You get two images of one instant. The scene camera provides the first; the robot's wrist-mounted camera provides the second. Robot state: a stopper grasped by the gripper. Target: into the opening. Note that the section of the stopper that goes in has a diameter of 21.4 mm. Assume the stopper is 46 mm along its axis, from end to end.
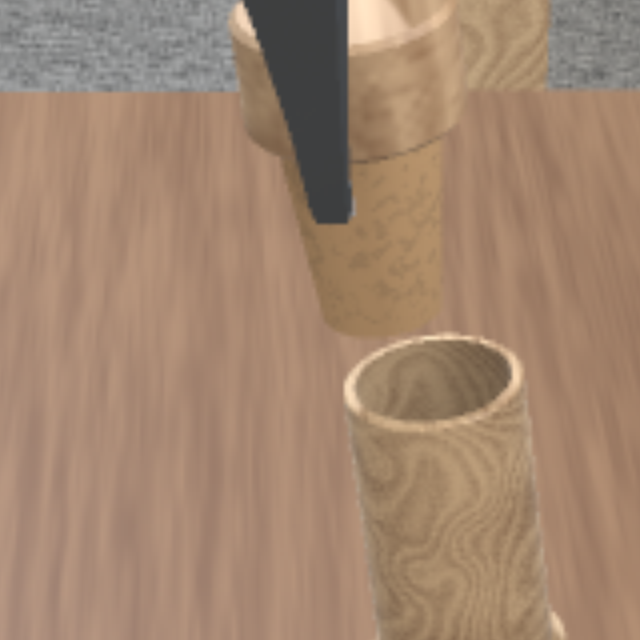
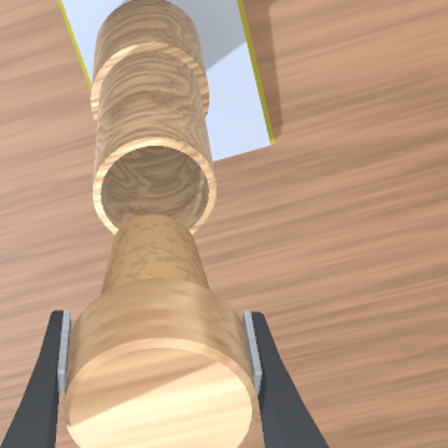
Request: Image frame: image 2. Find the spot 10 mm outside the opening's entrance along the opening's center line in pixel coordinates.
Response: x=155, y=221
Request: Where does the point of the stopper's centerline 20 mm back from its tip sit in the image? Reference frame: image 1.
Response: x=365, y=178
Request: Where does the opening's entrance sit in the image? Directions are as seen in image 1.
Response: x=433, y=379
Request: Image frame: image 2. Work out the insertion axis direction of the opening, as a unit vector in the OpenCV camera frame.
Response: [0.02, -0.62, 0.78]
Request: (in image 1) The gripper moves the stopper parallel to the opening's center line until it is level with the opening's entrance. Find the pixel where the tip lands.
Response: x=391, y=376
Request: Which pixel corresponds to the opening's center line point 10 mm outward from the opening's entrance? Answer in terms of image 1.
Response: x=425, y=317
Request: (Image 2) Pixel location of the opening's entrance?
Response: x=154, y=195
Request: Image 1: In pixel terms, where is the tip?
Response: x=382, y=307
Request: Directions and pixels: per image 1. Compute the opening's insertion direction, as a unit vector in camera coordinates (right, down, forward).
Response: [0.07, 0.88, 0.47]
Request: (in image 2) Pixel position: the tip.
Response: x=153, y=250
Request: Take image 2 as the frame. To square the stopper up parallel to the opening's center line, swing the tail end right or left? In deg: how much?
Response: 0 deg
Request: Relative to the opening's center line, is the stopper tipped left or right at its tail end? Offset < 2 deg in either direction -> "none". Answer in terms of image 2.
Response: none
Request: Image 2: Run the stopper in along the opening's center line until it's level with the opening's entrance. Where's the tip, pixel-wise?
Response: x=152, y=220
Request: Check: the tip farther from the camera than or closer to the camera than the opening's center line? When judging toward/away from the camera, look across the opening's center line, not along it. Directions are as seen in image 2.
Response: Farther
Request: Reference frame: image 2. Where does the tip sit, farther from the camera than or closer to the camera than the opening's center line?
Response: Farther
